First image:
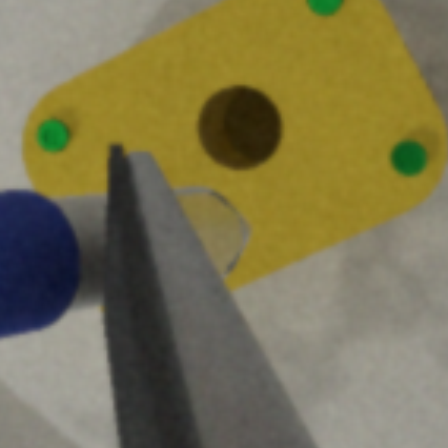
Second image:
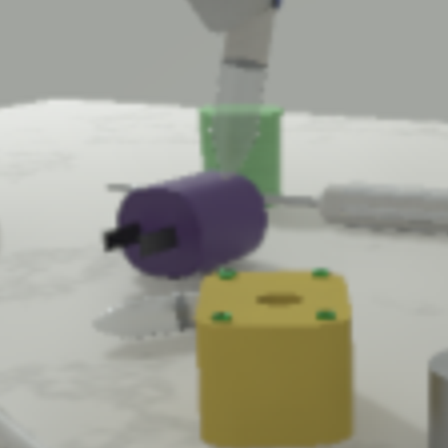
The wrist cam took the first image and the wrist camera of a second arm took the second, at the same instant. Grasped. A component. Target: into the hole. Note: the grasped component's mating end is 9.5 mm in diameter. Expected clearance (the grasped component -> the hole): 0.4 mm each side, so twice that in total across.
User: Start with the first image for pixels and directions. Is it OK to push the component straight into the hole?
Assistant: Not yet. Tilt the component's back end 20° to the right, pivoting on its leading end. Shift the component 3.7 mm to the left and 9.5 mm toward the top of the picture. Then push it straight in.
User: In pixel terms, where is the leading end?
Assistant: (241, 229)
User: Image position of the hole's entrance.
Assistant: (239, 127)
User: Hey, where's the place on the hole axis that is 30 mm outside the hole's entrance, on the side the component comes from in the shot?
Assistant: (196, 136)
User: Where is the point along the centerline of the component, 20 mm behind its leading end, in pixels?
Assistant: (134, 244)
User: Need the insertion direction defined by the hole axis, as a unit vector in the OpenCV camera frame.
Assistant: [0.31, 0.05, 0.95]
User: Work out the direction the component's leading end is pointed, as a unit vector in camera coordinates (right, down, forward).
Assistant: [0.62, 0.05, 0.78]
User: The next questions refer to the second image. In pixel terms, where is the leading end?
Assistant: (227, 177)
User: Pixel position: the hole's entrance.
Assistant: (280, 299)
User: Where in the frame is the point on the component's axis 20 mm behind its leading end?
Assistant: (241, 81)
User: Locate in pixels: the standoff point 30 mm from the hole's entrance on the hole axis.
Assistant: (276, 157)
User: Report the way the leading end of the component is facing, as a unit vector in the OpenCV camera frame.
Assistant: [-0.14, 0.99, -0.02]
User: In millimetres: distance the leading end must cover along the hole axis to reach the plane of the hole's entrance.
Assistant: 25.9 mm
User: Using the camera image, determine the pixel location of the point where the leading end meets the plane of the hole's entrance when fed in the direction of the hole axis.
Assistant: (231, 299)
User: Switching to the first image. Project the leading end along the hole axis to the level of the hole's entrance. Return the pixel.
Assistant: (271, 207)
